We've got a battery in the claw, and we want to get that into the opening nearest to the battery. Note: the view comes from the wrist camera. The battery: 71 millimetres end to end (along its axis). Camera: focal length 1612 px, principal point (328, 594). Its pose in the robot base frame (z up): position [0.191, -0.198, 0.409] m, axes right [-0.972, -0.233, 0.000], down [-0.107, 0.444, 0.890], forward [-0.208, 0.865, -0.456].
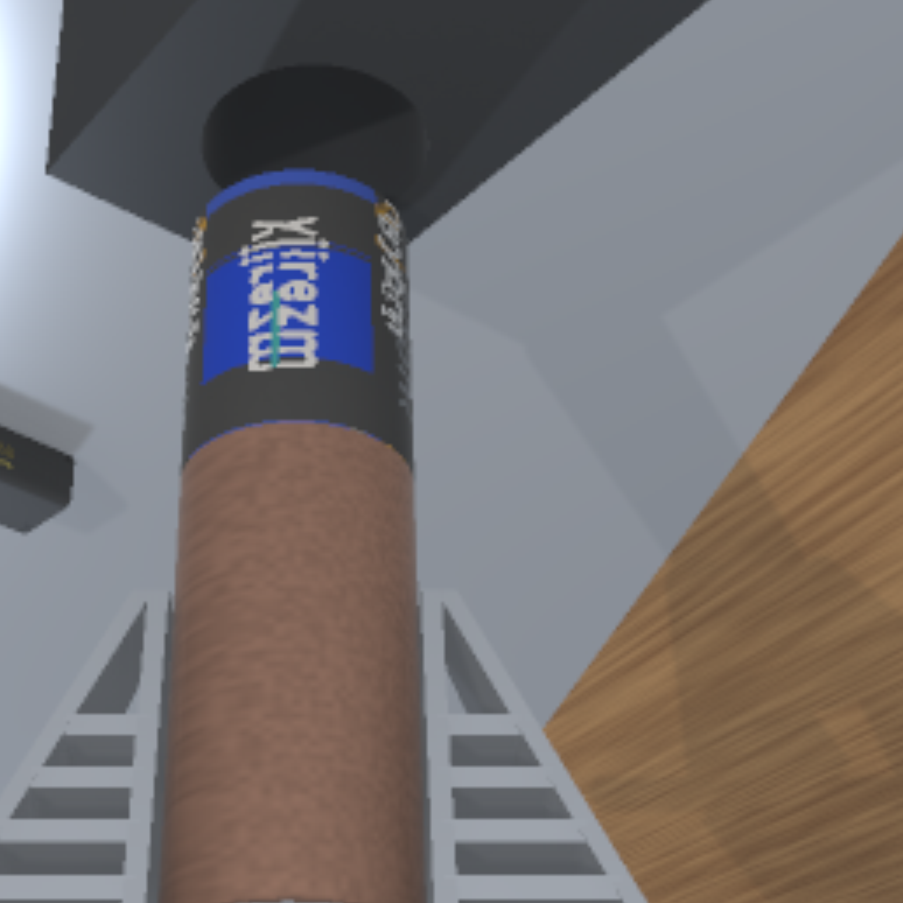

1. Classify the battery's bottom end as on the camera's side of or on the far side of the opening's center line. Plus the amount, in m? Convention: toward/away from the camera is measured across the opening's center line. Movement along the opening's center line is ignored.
far side, 0.0077 m

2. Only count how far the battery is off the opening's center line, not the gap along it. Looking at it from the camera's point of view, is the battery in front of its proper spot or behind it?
behind

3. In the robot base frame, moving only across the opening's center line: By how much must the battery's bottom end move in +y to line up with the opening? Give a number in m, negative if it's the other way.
-0.0078

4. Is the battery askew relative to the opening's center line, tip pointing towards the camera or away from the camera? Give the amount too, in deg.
away, 1 degree

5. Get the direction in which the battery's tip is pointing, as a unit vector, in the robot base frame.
[-0.01, 0.02, -1.00]

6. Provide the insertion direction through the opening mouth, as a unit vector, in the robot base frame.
[0.00, 0.00, -1.00]

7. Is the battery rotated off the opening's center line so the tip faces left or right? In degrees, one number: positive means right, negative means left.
0

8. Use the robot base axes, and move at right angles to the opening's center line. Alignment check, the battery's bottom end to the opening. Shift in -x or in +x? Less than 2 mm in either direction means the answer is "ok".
ok

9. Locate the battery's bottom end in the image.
(300, 242)

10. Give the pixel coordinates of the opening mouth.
(314, 149)

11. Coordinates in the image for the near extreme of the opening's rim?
(315, 64)

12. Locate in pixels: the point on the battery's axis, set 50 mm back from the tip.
(294, 706)

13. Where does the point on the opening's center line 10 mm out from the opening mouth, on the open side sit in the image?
(314, 231)

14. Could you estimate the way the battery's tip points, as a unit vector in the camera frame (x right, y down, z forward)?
[0.00, -0.88, 0.48]

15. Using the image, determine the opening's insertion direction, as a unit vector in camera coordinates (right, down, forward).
[0.00, -0.89, 0.46]

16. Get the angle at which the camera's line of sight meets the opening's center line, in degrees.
47 degrees

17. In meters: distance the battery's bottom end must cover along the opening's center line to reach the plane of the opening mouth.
0.0049 m

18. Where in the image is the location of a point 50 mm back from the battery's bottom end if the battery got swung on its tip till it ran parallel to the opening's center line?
(295, 712)

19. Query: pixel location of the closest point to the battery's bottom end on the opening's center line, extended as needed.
(314, 189)
